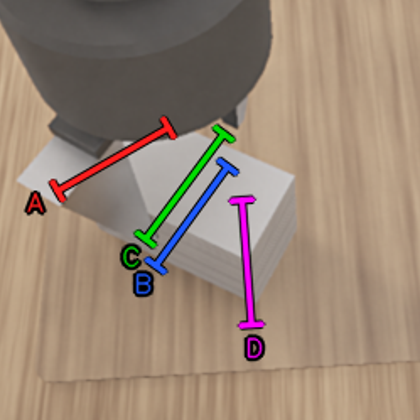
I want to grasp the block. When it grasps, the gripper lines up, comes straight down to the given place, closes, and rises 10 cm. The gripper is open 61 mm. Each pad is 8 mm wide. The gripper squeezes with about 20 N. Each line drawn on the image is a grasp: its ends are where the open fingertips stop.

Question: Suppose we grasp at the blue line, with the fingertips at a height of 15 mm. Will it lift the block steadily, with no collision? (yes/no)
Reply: yes
